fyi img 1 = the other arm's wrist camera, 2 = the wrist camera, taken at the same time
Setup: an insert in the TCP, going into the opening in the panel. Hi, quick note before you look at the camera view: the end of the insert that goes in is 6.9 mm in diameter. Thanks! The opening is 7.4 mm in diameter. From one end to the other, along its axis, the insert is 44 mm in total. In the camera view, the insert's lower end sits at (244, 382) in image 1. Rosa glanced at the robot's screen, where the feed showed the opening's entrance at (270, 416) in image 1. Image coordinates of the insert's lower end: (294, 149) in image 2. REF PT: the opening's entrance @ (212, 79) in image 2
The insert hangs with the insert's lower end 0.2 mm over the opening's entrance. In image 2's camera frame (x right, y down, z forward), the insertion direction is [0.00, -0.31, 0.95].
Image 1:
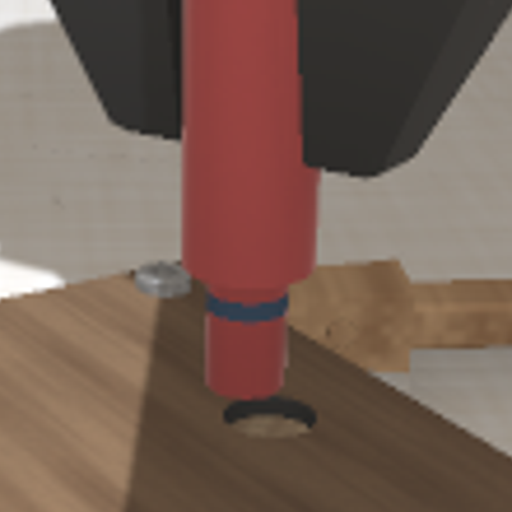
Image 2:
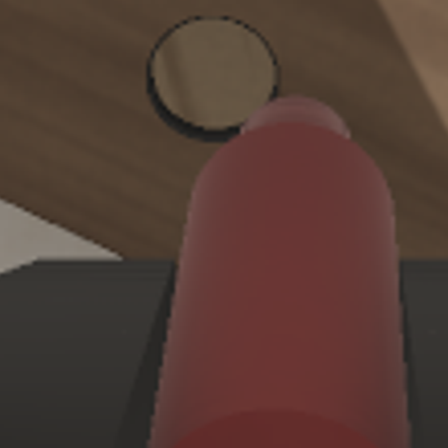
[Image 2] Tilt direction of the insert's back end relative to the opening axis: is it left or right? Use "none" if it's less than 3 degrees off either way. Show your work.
Tip at (294, 149)
30 mm back along its center line: (283, 375)
If it were straight, that would be at (283, 375)
The difference has a component of 0.0 px left
At about 21.67 px/mm, that's 0.0 / 21.67 = 0.0 mm
Its back end leans asin(0.0 / 30) = 0° that way
Final answer: none
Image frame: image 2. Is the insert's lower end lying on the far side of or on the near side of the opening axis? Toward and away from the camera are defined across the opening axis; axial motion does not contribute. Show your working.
Image 2: tip at (294, 149), opening at (212, 79)
Image 1: tip at (244, 382), opening at (270, 416)
Let g be the gap along the axis, d the offset away from image 2's camera, and s the offset to the right in image 2
s ≈ 5.3 mm
In image 2 it looks 3.2 mm out along the axis: 0.32 g + 0.94 d - 0.06 s = 3.2
In image 1 it looks 2.8 mm out along the axis: 0.9 g + 0.36 d + 0.24 s = 2.8
Solving: g = 0.2 mm, d = 3.7 mm
Final answer: Far side
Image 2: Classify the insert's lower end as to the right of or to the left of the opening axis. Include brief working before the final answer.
Tip at (294, 149), opening at (212, 79)
Gap along the axis ≈ 0.2 mm
Pushed straight in, it lands at (294, 148)
Its miss has a component of 89.0 px right
Scale that way ≈ 16.9 px/mm
Offset = 89.0 / 16.9 = 5.3 mm
Final answer: Right
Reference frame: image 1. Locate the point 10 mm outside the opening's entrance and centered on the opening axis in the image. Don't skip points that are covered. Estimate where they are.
(274, 303)
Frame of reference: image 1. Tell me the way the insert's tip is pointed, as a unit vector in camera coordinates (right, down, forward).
[-0.03, 0.85, 0.53]
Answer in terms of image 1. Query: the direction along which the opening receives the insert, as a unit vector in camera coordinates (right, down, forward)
[-0.03, 0.85, 0.53]
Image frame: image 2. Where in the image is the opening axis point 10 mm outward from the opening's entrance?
(202, 138)
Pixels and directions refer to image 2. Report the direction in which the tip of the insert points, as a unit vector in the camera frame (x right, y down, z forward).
[0.00, -0.31, 0.95]
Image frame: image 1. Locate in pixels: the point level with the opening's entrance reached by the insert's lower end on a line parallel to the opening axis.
(244, 384)
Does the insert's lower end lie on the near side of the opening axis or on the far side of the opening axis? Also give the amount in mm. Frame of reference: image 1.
Far side, 6.0 mm
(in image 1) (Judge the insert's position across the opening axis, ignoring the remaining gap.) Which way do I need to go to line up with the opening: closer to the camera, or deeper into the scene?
Closer to the camera.
